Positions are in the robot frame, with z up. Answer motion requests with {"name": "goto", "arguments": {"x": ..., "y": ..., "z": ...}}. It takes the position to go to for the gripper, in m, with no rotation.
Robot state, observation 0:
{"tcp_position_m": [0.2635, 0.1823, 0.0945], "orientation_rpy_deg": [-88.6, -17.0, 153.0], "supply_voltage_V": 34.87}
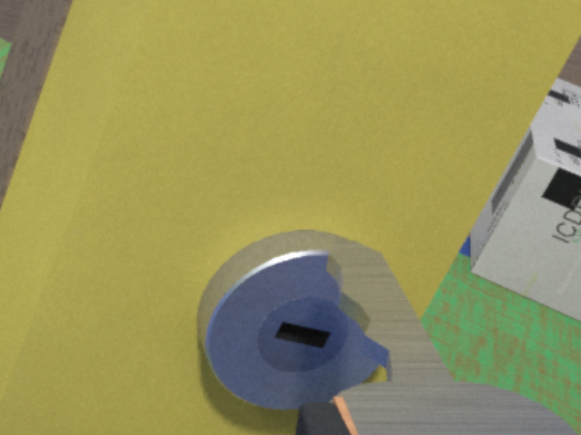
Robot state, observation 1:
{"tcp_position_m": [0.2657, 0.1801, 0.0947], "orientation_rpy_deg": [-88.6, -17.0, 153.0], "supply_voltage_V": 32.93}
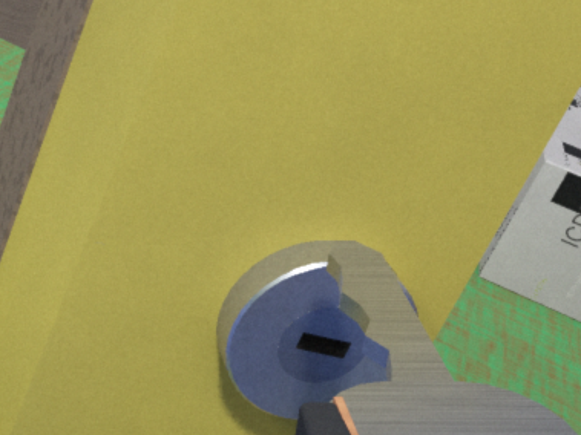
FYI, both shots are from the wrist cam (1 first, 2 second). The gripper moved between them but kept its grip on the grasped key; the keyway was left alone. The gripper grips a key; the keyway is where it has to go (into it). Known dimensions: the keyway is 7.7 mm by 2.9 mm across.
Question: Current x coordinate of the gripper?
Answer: 0.2657
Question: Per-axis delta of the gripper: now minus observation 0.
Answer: [0.0022, -0.0022, 0.0002]
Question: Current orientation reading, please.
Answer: [-88.6, -17.0, 153.0]
